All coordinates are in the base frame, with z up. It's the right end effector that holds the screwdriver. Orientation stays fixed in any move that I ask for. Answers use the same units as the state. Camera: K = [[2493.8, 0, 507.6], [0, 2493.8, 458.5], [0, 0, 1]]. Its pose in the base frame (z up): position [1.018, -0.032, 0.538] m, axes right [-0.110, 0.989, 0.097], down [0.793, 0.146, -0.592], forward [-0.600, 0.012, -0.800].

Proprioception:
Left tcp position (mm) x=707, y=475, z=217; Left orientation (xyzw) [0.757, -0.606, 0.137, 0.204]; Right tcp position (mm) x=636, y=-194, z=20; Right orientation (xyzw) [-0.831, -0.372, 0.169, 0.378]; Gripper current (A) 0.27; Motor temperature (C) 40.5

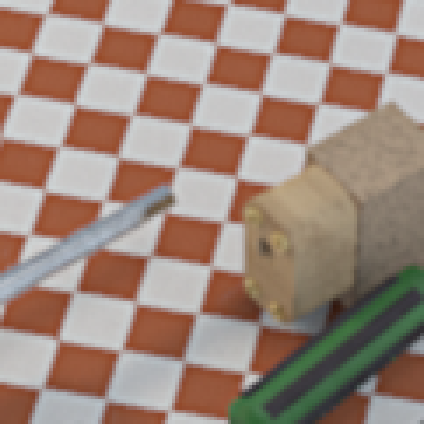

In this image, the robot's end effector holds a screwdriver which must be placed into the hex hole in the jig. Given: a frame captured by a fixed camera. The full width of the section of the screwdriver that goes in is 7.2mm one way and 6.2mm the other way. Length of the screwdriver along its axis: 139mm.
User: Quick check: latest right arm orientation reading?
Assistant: [-0.831, -0.372, 0.169, 0.378]
